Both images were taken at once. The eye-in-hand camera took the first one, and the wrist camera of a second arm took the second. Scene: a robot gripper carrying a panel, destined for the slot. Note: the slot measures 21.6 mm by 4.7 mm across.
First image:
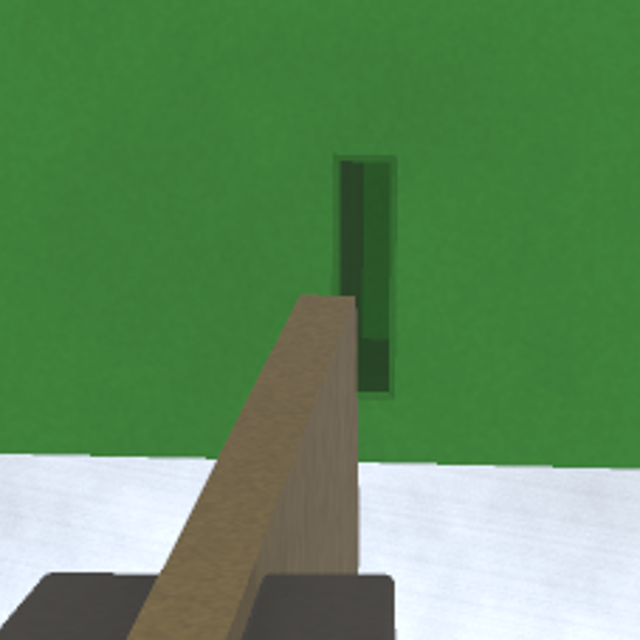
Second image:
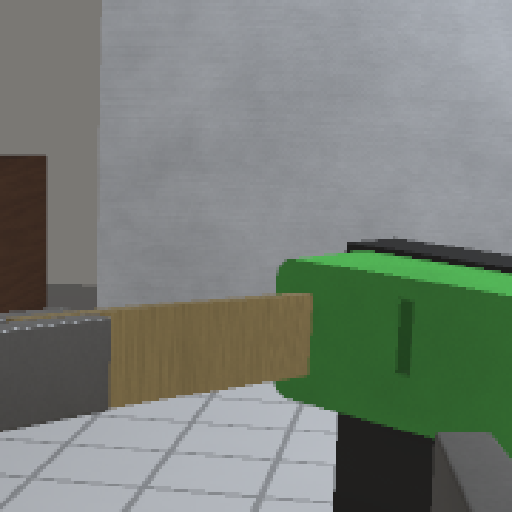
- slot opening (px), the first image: (364, 278)
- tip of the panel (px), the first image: (330, 430)
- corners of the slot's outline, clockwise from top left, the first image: (339, 161), (390, 162), (388, 393), (338, 392)
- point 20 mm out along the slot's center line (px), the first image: (349, 306)
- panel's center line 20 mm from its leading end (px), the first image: (309, 494)
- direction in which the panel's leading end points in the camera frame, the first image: [0.01, -0.29, 0.96]
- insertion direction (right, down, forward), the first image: [0.01, -0.25, 0.97]
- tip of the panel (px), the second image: (304, 333)
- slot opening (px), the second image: (403, 337)
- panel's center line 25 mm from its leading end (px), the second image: (236, 342)
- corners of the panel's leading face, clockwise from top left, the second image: (300, 292), (313, 294), (308, 375), (296, 372)
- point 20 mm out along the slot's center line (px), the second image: (360, 346)
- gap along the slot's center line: 43.7 mm
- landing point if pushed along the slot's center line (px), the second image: (404, 315)
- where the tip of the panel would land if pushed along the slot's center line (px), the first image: (365, 348)

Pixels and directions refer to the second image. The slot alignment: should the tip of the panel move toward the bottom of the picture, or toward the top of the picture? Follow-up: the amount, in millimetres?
down, 6.3 mm

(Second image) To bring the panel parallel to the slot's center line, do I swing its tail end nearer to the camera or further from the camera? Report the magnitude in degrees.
further, 1°

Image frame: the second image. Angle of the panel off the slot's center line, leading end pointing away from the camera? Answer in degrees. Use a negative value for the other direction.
1

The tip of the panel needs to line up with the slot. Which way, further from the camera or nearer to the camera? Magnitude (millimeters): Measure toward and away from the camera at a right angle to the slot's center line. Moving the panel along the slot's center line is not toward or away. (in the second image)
further, 1.9 mm

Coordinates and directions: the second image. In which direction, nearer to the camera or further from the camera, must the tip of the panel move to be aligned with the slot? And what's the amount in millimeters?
further, 1.9 mm

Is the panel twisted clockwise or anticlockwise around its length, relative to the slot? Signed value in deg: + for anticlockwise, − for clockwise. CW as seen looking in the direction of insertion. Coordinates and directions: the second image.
1

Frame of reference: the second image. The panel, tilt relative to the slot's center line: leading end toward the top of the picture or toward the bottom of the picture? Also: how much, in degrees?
down, 3°

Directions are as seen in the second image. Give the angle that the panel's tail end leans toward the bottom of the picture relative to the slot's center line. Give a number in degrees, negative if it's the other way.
-3
